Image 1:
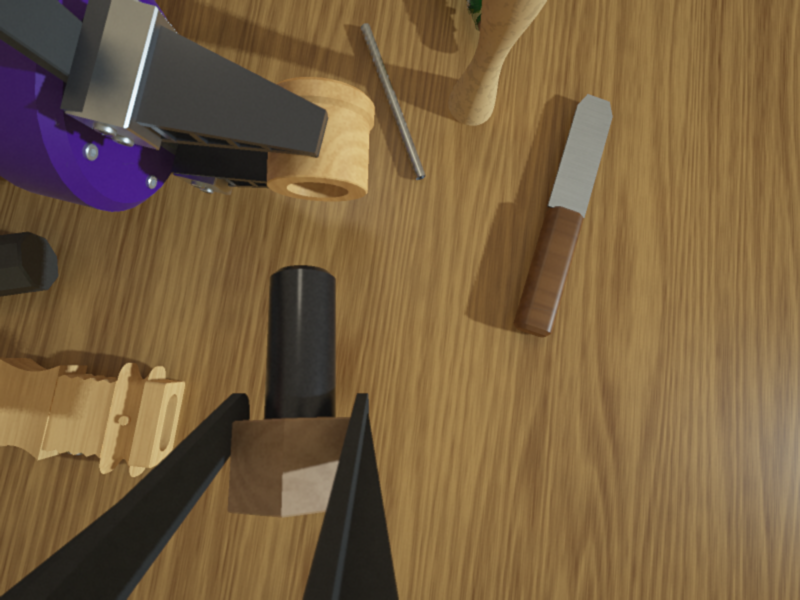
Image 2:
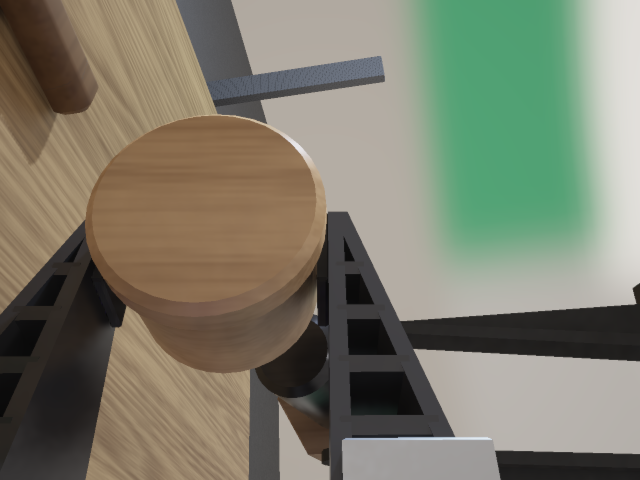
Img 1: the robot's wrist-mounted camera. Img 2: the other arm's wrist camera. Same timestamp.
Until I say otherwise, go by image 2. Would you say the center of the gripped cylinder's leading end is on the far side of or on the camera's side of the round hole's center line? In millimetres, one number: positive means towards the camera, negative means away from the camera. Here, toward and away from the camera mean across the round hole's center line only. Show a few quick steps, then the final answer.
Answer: Image 2: tip at (292, 351), round hole at (230, 289)
Image 1: tip at (303, 273), round hole at (318, 190)
Let g be the gap along the axis, d the offset away from image 2's camera, and s the offset to the right in image 2
s ≈ 10.1 mm
In image 2 it looks 17.8 mm out along the axis: 0.45 g - 0.89 d + 0.08 s = 17.8
In image 1 it looks 26.2 mm out along the axis: 0.97 g + 0.01 d - 0.24 s = 26.2
Solving: g = 29.6 mm, d = -4.2 mm
Answer: 4.2

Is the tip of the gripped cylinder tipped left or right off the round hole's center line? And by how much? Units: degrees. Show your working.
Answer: Tip at (292, 351)
30 mm back along its center line: (325, 381)
If it were straight, that would be at (297, 390)
The difference has a component of 29.0 px right
At about 3.7 px/mm, that's 29.0 / 3.7 = 7.8 mm
Its tail end leans asin(7.8 / 30) = 15° that way, so its tip points left
Answer: 15° left

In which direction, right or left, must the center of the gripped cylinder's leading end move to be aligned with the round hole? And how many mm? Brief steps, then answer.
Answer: Tip at (292, 351), round hole at (230, 289)
Gap along the axis ≈ 29.4 mm
Pushed straight in, it lands at (286, 296)
Its miss has a component of 52.8 px right
Scale that way ≈ 5.25 px/mm
Offset = 52.8 / 5.25 = 10.1 mm
Answer: 10.1 mm left

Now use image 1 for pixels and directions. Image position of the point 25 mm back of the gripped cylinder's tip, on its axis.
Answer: (301, 351)

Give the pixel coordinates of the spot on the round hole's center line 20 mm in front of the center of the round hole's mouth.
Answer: (316, 248)

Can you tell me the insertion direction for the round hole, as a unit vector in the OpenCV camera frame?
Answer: [0.03, -1.00, 0.01]

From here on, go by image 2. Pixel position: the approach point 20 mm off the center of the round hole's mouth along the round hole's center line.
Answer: (242, 328)

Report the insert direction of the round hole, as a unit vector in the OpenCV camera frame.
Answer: [0.00, -0.51, -0.86]

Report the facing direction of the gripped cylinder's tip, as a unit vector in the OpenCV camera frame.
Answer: [-0.25, -0.43, -0.87]

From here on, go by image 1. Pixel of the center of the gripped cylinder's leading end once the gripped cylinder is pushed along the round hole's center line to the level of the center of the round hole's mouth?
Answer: (306, 181)
